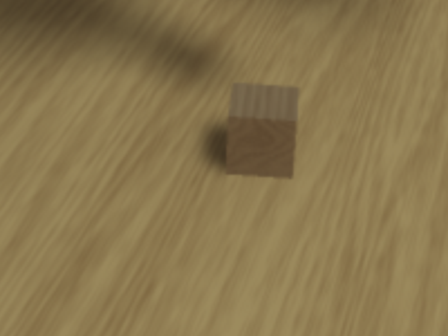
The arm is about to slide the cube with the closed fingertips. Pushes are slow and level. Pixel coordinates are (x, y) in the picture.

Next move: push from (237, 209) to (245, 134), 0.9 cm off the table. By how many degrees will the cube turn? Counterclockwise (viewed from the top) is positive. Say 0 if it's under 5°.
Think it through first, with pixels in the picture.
In the picture, it goes mostly up.
The center of mass is at (262, 130).
The push's line passes left of the center of mass.
Pushing up, left of the center of mass, turns it clockwise.
Answer: -59
